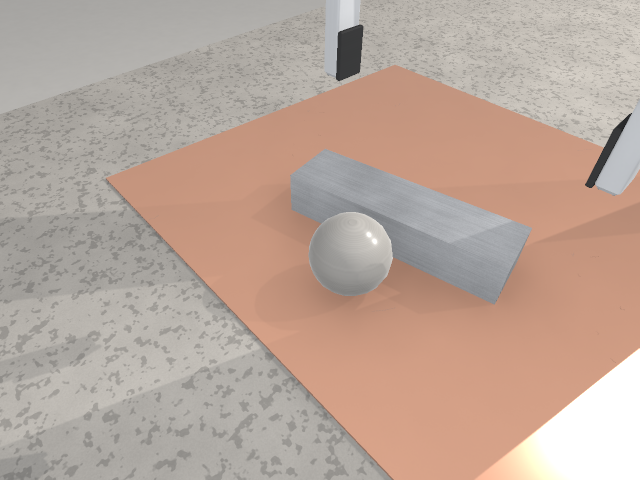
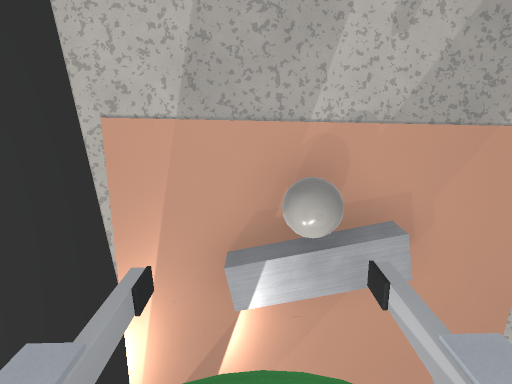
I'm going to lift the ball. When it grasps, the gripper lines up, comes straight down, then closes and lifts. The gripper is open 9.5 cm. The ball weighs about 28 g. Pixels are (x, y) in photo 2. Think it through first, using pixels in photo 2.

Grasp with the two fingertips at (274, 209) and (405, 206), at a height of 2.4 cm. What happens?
Way in: clear.
The fingers overlap it by 2.0 cm from their tips.
Width at the pads: 4.4 cm
Once gripped, the pads press on it about 10° from head-on.
Weight: about 28 g
Center of mass: (312, 207), 0.1 cm horizontally from the middle of where it's gripped
The pads can hold that.
Answer: It's held firmly, and lifts cleanly.
